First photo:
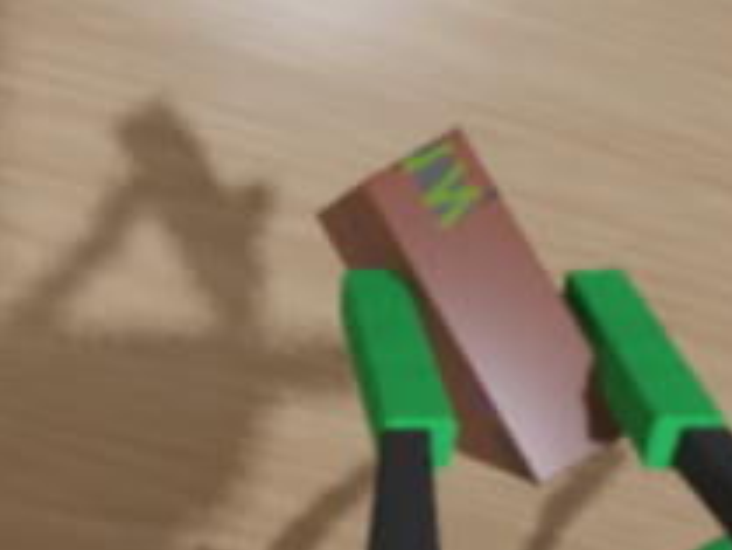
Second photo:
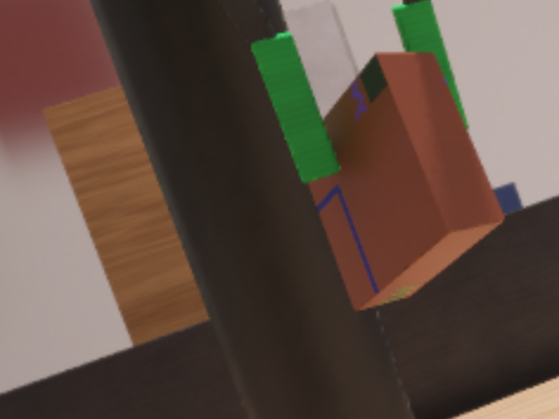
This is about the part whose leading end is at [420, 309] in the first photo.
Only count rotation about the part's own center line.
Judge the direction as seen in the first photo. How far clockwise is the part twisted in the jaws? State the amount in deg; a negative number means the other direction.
-29.3

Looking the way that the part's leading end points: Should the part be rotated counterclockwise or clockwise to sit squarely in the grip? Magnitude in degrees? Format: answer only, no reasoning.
clockwise, 29.3°

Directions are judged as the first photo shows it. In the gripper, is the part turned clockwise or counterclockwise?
counterclockwise

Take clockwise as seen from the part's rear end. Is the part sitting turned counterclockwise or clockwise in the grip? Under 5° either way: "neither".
counterclockwise

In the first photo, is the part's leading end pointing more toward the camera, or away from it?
away
